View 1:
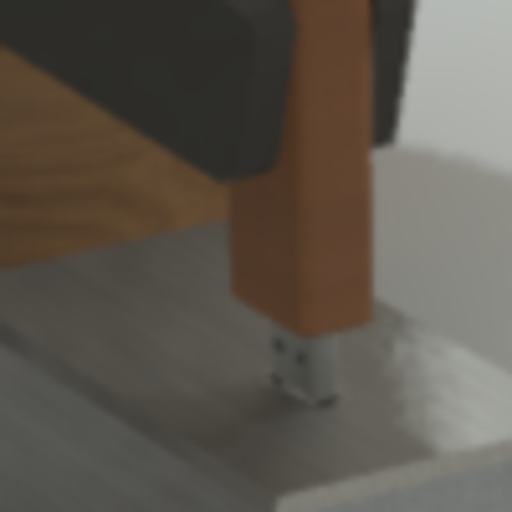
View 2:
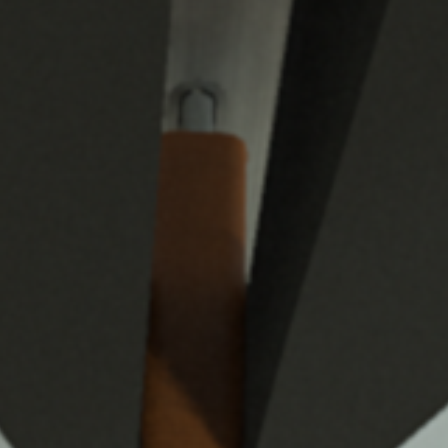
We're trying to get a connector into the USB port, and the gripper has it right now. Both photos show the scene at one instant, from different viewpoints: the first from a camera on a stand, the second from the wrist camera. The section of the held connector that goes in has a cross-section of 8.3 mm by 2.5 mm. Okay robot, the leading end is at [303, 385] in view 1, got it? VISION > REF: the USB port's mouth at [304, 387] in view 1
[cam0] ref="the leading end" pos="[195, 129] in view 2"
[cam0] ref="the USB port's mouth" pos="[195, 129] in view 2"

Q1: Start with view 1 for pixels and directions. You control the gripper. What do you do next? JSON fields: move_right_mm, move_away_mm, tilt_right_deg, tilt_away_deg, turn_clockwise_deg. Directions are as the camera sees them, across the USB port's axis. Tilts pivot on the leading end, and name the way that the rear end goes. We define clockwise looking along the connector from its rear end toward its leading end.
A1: {"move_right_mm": 0.1, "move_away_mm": -0.1, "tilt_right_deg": 0, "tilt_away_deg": 0, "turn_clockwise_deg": 0}
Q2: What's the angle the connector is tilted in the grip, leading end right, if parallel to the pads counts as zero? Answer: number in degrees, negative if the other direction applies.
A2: 0
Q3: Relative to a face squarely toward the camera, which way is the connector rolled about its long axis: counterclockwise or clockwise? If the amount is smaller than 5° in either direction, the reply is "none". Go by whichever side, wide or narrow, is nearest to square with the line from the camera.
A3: Counterclockwise
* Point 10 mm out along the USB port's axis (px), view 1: [302, 277]
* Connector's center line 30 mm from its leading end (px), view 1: [296, 52]
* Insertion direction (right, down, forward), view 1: [0.02, 0.95, 0.31]
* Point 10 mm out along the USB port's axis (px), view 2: [193, 218]
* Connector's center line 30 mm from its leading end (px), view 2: [188, 414]
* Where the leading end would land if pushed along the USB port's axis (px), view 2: [195, 128]
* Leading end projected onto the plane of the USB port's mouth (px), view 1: [303, 387]
